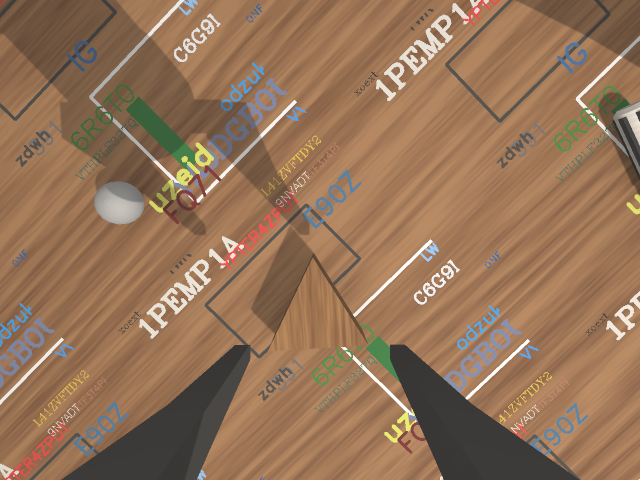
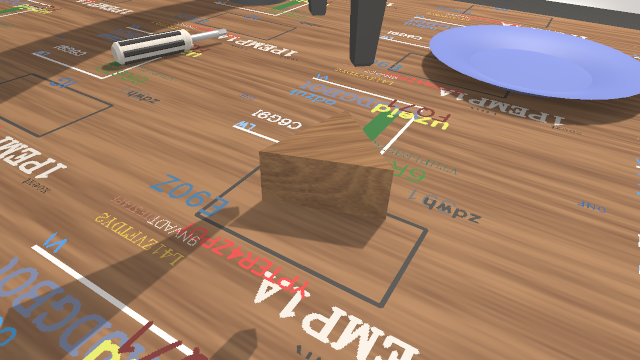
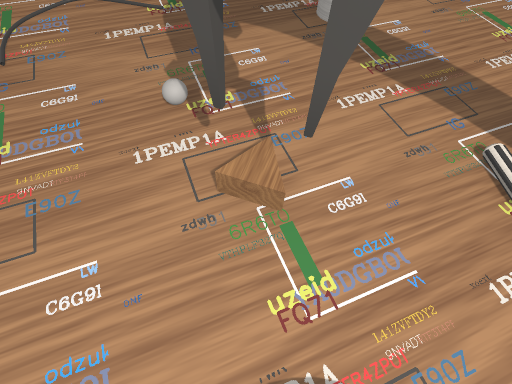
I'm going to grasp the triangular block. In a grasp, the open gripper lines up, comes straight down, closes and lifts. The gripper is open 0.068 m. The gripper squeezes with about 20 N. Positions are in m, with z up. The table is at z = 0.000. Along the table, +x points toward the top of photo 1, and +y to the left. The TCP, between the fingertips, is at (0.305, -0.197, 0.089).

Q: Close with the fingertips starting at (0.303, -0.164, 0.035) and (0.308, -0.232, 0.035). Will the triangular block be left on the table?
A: Yes
